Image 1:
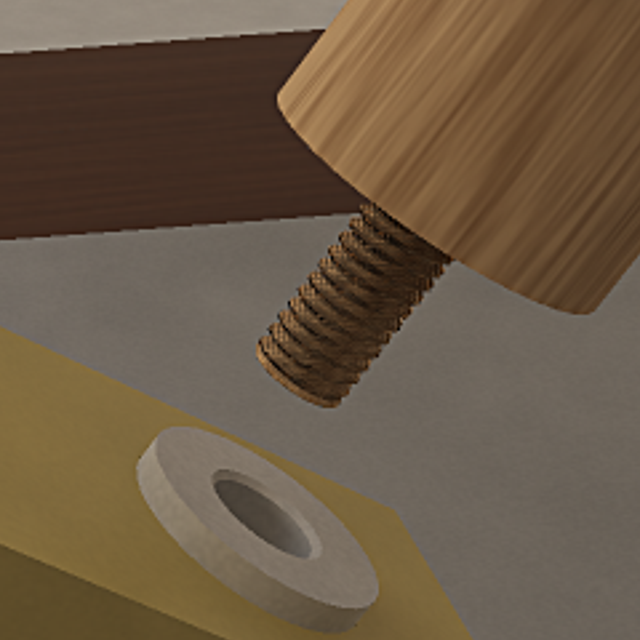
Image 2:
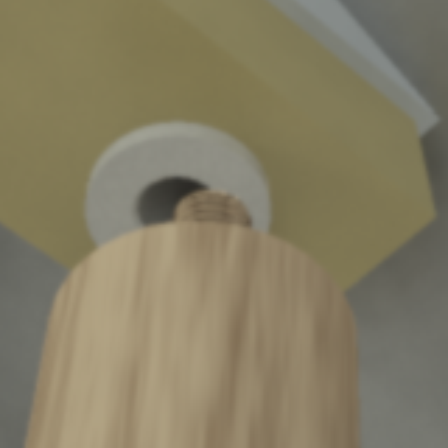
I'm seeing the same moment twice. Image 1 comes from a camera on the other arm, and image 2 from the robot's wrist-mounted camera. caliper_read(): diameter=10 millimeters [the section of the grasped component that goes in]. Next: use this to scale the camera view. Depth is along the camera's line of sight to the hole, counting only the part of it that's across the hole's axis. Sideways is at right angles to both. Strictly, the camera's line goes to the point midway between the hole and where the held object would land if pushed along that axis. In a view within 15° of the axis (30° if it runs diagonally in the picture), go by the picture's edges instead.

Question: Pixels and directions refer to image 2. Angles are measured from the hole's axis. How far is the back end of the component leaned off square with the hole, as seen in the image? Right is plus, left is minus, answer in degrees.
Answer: -2°
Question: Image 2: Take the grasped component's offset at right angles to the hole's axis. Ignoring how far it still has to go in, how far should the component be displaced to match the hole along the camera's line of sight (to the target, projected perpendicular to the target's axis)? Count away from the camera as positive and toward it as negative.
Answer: +7.3 mm
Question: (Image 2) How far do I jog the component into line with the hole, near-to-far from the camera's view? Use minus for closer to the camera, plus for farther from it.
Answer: +7.3 mm
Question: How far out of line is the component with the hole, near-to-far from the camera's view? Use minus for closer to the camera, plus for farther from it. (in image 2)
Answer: -7.3 mm
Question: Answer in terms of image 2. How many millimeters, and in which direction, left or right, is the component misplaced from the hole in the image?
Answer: 4.5 mm, right
